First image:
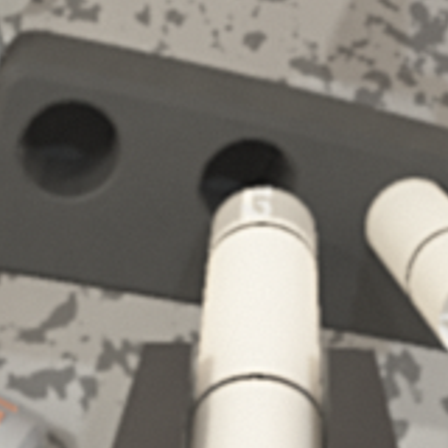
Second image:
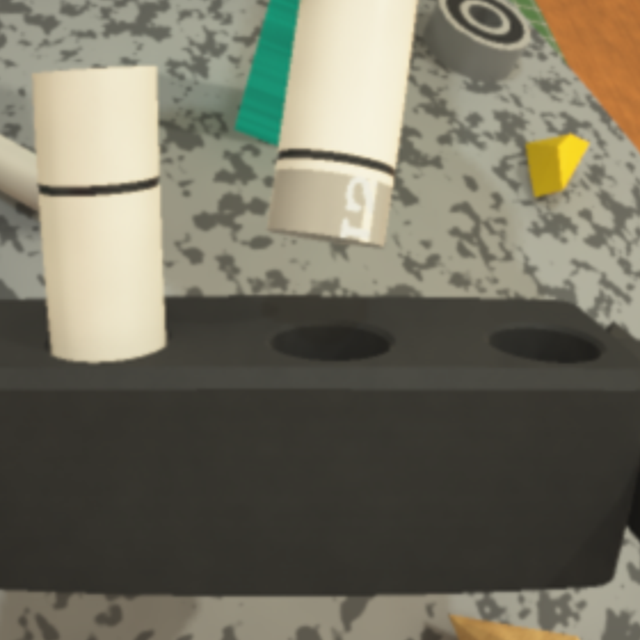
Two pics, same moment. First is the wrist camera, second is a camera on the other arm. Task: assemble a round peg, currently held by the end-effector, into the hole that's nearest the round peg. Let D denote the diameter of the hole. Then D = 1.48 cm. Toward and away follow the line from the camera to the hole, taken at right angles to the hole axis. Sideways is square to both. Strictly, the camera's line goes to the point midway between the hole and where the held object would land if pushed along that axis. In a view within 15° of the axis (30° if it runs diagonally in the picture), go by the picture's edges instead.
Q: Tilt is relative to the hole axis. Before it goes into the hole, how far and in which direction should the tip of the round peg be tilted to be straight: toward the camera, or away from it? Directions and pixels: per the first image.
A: 5.1° away from the camera
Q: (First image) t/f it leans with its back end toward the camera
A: false
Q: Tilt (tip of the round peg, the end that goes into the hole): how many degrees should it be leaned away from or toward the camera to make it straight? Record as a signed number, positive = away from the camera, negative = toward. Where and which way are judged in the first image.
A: 5.1°
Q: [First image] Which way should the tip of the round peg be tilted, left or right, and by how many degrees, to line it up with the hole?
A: Left, 15.6 degrees
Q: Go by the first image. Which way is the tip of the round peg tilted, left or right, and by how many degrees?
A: Right, 15.6 degrees
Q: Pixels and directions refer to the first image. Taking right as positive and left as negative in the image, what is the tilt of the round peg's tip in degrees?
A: 15.6°
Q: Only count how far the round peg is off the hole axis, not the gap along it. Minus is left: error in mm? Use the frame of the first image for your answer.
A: -1.3 mm
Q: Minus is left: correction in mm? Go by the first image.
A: 1.3 mm
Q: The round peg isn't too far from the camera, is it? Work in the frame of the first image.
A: Yes, it is.
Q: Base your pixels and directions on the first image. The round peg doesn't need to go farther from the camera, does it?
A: No, it doesn't.
